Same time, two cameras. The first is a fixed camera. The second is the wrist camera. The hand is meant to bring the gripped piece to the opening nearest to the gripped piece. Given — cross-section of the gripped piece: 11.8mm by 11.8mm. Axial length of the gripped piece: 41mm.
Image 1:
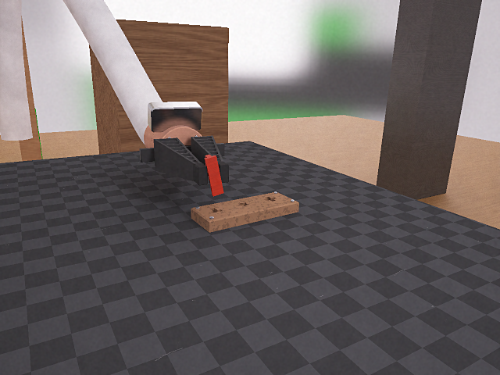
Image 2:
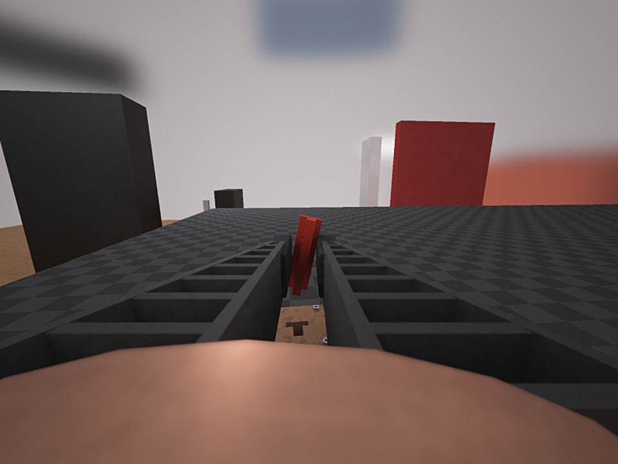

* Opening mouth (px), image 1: (214, 210)
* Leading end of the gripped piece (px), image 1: (216, 192)
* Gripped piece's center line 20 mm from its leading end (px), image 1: (212, 175)
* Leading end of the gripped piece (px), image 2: (296, 290)
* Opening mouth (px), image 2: (297, 328)
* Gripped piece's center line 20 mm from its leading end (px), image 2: (303, 256)
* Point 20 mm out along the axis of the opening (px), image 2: (297, 295)
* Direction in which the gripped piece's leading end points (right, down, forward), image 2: [-0.20, 0.96, 0.21]
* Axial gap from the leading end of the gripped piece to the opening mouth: 20.5 mm
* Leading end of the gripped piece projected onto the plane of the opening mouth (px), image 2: (296, 323)
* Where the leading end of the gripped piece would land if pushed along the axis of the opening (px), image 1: (216, 211)
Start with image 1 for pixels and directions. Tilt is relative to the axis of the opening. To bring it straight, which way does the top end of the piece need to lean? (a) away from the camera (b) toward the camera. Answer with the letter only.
a
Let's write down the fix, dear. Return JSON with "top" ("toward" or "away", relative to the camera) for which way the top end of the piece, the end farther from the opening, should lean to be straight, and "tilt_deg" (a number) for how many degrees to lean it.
{"top": "away", "tilt_deg": 4}
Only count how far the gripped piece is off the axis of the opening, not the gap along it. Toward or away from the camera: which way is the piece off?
Toward the camera
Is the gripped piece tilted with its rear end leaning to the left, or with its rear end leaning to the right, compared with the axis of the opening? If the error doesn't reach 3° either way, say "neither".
Left
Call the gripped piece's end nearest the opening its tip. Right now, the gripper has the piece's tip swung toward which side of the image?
Right
